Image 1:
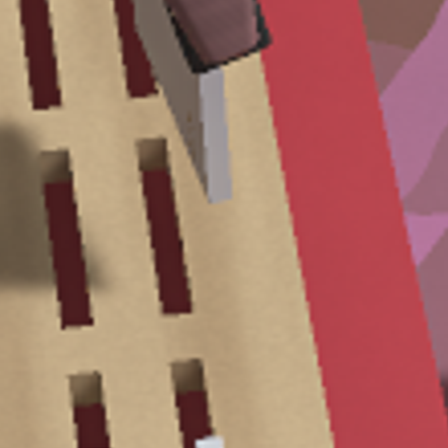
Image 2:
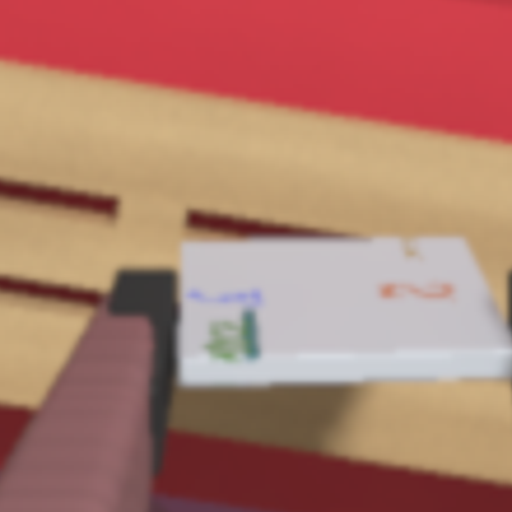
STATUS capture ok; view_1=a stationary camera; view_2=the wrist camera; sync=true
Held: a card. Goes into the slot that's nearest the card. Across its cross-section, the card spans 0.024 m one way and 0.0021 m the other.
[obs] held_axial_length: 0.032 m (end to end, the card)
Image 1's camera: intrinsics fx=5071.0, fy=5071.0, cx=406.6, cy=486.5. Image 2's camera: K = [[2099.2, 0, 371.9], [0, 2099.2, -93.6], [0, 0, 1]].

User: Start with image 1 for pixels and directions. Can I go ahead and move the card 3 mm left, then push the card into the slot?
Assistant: No. Swing the card's rear end 4° farther from the camera, pivoting on its leading end. Roll it 9° clockwise, as seen from its rear end. Then make that move, and guide it straight in.
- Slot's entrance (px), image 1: (163, 224)
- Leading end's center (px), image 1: (183, 113)
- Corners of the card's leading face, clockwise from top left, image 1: (135, 29), (158, 24), (232, 200), (209, 206)
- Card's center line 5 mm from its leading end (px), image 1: (179, 71)
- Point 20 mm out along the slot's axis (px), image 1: (145, 48)
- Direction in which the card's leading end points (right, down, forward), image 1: [0.03, 0.68, 0.73]
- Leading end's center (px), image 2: (322, 250)
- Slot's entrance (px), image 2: (317, 244)
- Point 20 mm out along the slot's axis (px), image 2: (315, 306)
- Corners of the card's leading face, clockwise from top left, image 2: (181, 241), (462, 236), (462, 260), (182, 265)
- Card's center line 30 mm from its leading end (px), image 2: (348, 360)
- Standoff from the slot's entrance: 12 mm
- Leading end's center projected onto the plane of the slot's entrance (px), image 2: (324, 215)
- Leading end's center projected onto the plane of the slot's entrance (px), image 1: (194, 221)
